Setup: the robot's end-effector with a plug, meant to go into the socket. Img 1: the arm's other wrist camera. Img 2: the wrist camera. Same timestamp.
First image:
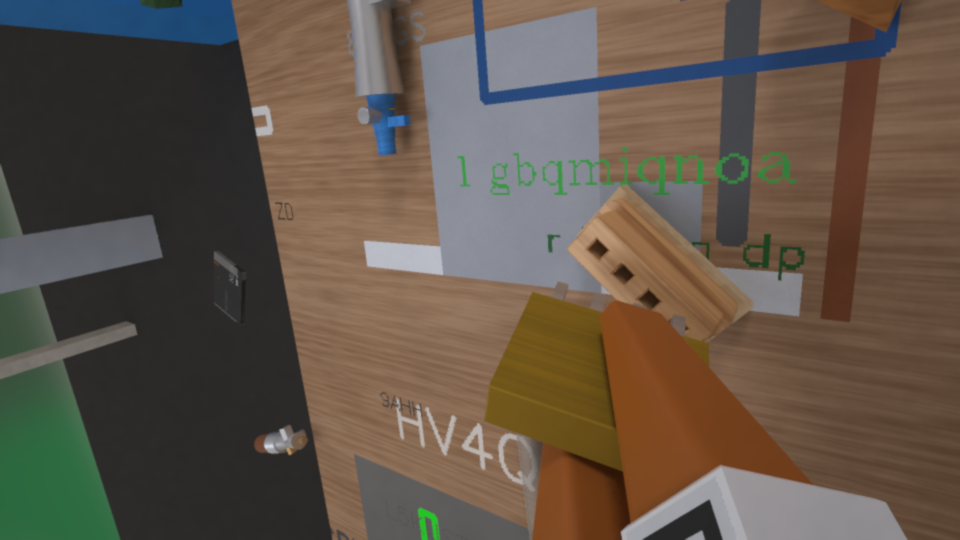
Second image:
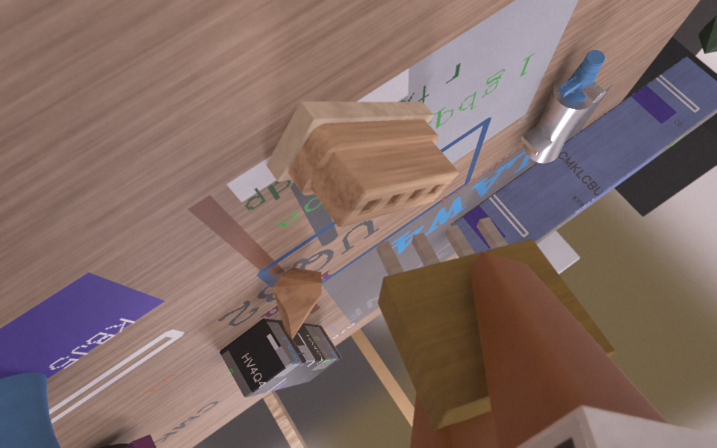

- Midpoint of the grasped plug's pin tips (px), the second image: [434, 233]
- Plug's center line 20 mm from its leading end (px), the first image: [603, 369]
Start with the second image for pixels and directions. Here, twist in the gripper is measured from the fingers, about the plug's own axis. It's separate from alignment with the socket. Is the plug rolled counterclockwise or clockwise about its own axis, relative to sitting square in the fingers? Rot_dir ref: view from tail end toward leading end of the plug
Counterclockwise
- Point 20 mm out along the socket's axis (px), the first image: [601, 317]
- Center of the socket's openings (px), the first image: [635, 288]
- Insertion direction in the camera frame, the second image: [-0.56, -0.76, 0.32]
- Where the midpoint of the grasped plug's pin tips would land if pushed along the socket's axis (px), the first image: [634, 288]
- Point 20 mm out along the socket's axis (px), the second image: [462, 269]
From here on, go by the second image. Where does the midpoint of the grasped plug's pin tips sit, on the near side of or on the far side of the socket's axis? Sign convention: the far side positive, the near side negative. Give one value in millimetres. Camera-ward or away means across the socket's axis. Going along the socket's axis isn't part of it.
-0.2
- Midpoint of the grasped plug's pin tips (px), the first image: [618, 303]
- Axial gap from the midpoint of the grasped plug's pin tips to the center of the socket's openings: 10.3 mm
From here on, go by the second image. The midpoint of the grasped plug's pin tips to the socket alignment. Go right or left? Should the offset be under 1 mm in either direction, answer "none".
none
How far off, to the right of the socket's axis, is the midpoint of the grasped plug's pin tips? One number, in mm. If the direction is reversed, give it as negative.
0.2
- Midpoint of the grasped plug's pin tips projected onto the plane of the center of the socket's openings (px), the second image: [405, 197]
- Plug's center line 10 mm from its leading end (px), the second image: [455, 270]
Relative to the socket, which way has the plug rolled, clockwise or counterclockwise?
Counterclockwise
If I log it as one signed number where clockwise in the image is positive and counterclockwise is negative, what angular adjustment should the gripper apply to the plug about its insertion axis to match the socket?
24°
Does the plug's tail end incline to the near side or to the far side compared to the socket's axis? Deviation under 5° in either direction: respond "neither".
Near side
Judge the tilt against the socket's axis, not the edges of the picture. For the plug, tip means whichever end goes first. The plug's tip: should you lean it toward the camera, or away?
toward
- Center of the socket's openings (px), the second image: [404, 198]
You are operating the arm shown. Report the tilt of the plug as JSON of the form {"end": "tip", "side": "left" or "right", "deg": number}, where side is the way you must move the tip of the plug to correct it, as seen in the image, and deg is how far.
{"end": "tip", "side": "left", "deg": 7}
